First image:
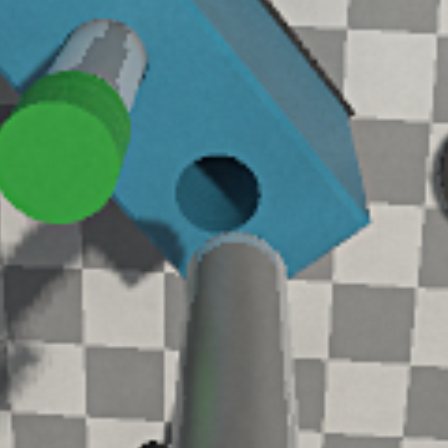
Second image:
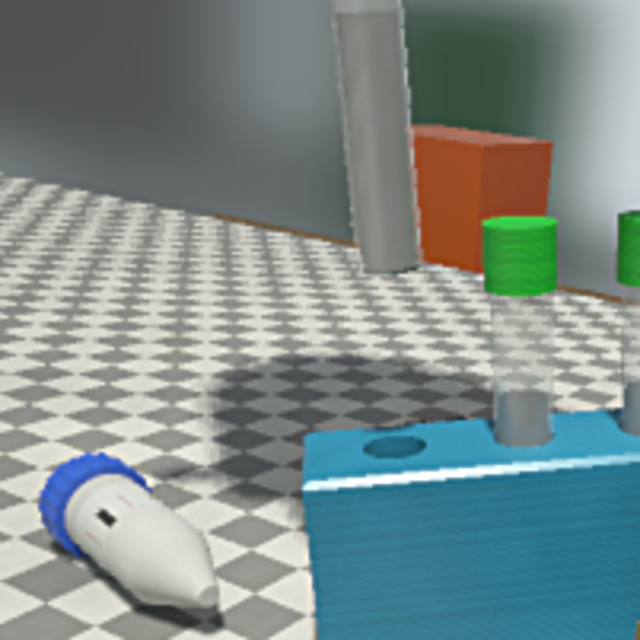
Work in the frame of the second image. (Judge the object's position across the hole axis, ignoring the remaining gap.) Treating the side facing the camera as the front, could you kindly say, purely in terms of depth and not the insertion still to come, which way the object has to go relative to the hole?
Toward the back
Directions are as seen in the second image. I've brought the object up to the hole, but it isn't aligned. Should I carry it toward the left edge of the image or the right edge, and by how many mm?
The left edge, 2 mm
